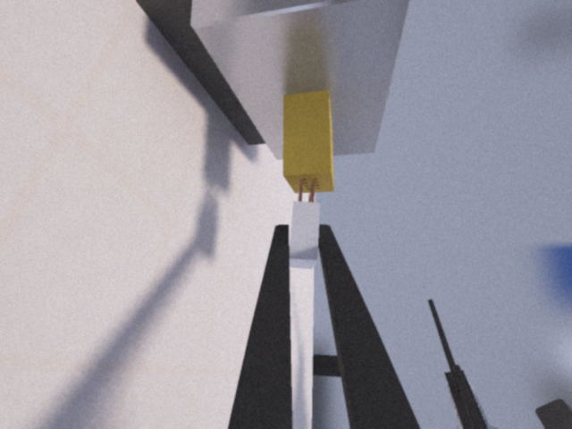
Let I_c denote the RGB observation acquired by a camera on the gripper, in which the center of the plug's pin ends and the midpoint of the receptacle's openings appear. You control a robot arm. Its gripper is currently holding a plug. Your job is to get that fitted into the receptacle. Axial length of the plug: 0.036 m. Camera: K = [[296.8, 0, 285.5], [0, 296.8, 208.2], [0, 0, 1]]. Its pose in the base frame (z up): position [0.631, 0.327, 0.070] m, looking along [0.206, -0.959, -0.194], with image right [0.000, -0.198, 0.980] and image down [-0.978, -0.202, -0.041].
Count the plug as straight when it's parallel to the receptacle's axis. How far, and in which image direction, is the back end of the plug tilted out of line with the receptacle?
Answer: 3.9° to the left
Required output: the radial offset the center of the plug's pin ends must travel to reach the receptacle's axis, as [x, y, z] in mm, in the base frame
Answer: [0.0, -4.8, 1.7]
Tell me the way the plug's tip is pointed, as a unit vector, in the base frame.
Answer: [0.98, -0.17, 0.05]
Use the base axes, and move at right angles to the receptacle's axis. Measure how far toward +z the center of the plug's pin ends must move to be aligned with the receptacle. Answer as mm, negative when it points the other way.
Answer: 1.7
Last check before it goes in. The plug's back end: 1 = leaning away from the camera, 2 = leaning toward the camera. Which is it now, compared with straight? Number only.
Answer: 2
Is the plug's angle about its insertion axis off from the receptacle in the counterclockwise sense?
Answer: No.
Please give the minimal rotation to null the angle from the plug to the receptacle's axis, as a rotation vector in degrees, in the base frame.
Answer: [0, 3, 10]
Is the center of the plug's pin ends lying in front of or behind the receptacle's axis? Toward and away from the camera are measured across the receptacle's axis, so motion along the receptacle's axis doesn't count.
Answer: in front
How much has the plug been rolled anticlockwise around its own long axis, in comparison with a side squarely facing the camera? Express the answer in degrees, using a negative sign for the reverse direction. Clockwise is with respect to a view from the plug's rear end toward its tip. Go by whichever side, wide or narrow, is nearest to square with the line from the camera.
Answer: -2.5
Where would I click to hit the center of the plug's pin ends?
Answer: (306, 187)
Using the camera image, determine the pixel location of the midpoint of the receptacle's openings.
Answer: (311, 184)
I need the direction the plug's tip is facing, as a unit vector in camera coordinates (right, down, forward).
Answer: [0.08, -0.93, 0.35]
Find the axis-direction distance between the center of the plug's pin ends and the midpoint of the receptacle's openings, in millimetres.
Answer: 2.9
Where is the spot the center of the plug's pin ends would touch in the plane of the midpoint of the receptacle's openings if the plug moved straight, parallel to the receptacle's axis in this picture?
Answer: (306, 181)
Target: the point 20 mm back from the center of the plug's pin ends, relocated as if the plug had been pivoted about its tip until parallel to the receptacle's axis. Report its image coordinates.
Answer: (306, 230)
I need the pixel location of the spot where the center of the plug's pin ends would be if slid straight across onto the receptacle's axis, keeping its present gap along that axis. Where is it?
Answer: (311, 190)
